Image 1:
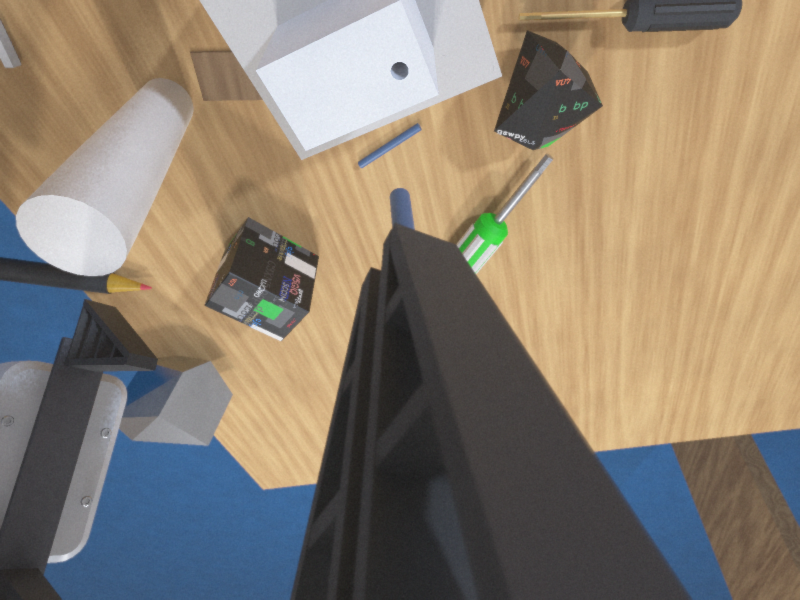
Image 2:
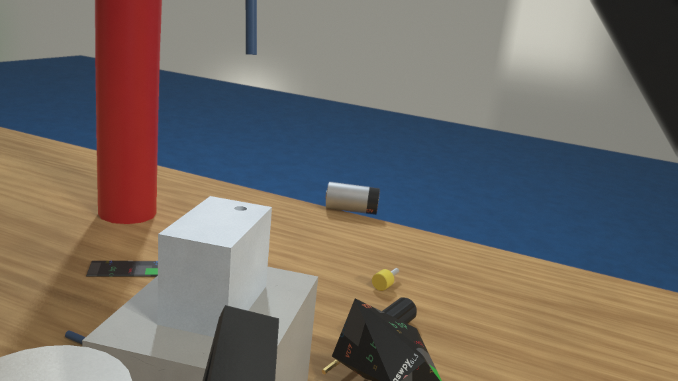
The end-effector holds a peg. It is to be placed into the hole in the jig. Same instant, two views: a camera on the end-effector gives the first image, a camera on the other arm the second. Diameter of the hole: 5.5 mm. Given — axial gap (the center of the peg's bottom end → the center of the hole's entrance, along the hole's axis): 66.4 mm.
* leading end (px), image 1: (399, 197)
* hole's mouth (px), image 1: (399, 71)
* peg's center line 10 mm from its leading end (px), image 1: (402, 219)
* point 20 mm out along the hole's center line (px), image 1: (399, 99)
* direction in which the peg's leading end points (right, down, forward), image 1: [-0.05, -0.60, 0.80]
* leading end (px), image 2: (251, 54)
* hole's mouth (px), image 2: (240, 208)
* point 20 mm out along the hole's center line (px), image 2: (243, 164)
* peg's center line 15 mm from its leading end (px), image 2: (251, 15)
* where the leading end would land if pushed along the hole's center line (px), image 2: (242, 208)
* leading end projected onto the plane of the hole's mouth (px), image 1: (400, 73)

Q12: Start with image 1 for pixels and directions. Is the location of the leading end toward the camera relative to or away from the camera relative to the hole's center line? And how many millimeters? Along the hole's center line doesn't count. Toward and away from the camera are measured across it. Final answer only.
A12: away, 0.7 mm

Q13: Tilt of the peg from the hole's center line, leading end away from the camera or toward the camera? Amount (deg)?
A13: away, 7.9°

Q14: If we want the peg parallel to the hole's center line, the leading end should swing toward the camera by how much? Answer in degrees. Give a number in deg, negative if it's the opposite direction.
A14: 7.9

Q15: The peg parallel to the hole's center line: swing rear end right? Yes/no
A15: no

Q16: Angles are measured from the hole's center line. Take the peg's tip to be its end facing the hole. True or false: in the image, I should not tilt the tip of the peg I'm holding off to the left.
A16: True

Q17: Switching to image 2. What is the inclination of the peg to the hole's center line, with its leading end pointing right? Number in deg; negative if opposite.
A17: 3.5

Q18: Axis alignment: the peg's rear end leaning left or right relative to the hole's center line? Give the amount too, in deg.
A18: left, 3.5°
